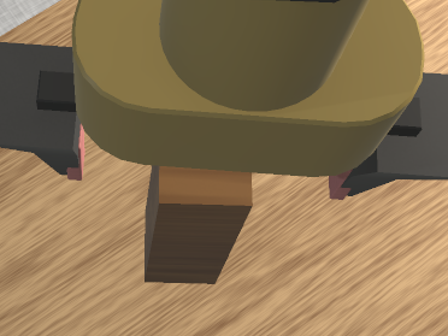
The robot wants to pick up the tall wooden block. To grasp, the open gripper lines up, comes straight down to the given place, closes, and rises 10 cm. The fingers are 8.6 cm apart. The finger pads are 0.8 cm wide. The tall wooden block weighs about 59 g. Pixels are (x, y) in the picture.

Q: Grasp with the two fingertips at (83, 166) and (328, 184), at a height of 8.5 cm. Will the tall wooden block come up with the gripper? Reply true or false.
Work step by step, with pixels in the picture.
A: Way in: clear.
The fingers overlap it by 1.2 cm from their tips.
Width at the pads: 3.0 cm
Once gripped, the pads press on it head-on.
Weight: about 59 g
Center of mass: (190, 209), 0.1 cm horizontally from the middle of where it's gripped
The pads can hold that.
Answer: true
